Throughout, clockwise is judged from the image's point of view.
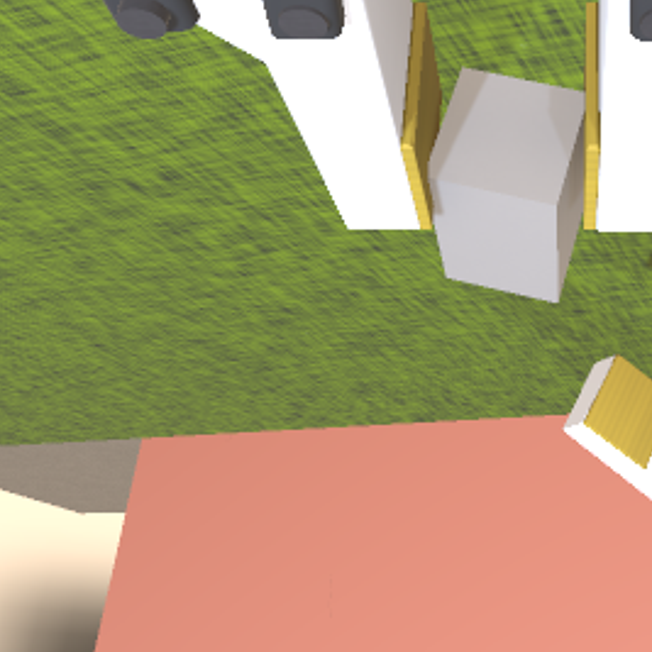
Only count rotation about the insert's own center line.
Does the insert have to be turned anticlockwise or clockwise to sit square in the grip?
Anticlockwise
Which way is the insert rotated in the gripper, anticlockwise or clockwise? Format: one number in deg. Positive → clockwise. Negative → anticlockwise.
14
